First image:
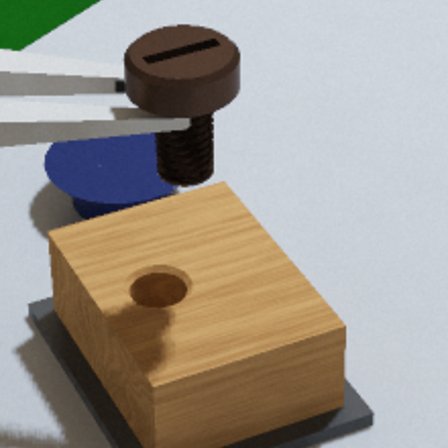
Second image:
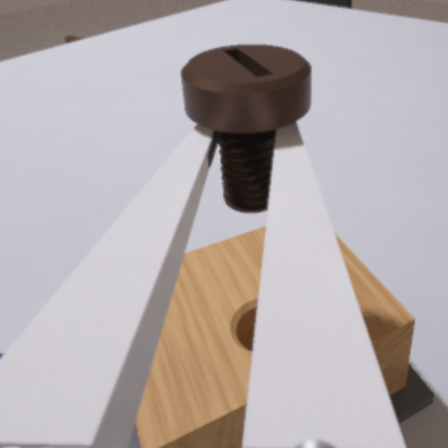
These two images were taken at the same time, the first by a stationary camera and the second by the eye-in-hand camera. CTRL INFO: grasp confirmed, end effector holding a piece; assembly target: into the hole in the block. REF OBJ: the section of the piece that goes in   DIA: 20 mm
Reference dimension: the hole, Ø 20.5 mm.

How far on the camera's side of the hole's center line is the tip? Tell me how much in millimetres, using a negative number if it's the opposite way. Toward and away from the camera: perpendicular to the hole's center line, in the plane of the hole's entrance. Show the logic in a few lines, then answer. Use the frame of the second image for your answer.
The second image: tip at (252, 196), hole at (264, 324)
The first image: tip at (185, 171), hole at (158, 285)
Let g be the gap along the axis, d the offset away from the second image's camera, and s the offset to the right in the second image
s ≈ -2.3 mm
In the second image it looks 39.0 mm out along the axis: 0.65 g + 0.76 d + 0.01 s = 39.0
In the first image it looks 11.1 mm across the axis (right is positive): 1.0 d - 0.01 s = 11.1
Solving: g = 47.1 mm, d = 11.1 mm
Answer: -11.1
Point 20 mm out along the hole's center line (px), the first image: (155, 240)
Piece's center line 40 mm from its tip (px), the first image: (182, 70)
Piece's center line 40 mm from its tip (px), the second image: (247, 85)
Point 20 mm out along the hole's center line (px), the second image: (263, 282)
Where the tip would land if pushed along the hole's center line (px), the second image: (257, 300)
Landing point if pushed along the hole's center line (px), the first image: (189, 280)
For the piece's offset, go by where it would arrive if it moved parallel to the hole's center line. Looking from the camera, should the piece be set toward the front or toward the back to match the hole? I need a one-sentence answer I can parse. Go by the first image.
It should be set toward the front.
